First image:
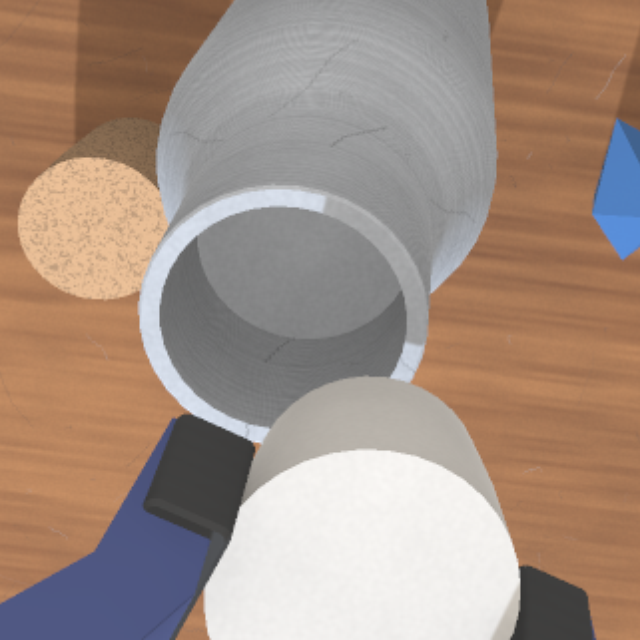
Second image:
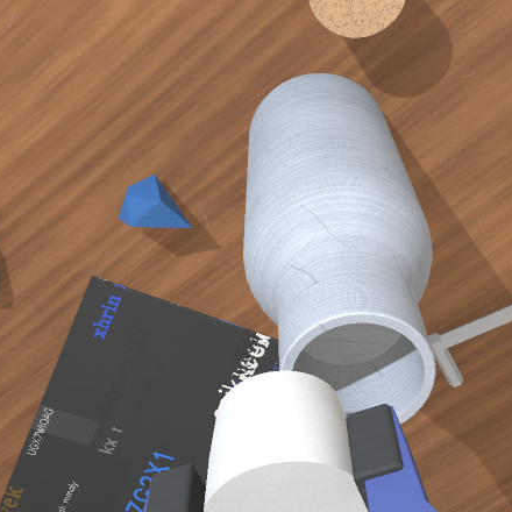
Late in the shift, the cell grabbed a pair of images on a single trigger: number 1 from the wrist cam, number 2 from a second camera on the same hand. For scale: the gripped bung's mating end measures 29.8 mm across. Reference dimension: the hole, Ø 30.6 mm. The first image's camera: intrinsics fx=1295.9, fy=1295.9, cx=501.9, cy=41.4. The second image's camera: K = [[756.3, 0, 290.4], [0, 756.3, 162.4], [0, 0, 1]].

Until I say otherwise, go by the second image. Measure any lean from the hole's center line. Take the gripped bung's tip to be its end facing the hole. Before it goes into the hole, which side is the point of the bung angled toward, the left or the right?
It's angled toward the left.
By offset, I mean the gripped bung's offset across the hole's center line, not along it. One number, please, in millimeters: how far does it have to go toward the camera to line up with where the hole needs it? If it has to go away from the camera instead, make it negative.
-3.0 mm
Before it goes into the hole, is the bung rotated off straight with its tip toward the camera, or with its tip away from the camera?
It's rotated with its tip toward the camera.
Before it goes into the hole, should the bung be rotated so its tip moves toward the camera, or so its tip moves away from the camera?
It should be rotated so its tip moves away from the camera.
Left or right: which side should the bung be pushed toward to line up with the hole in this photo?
right
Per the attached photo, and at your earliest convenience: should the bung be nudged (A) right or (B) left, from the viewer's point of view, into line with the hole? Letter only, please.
A
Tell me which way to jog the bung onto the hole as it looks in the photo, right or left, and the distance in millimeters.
Right, 17.9 millimeters
